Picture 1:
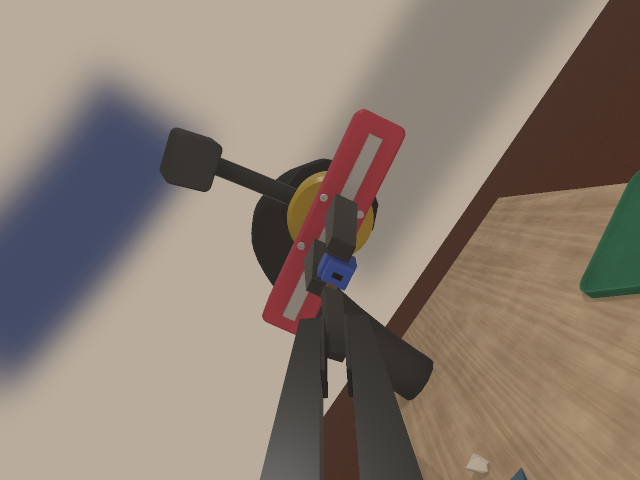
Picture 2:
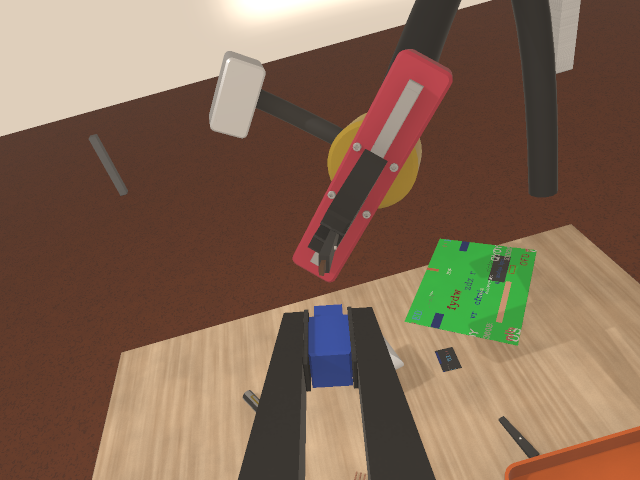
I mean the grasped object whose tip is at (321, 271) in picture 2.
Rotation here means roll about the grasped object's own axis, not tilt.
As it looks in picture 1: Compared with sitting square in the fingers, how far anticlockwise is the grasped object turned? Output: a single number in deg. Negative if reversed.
-26
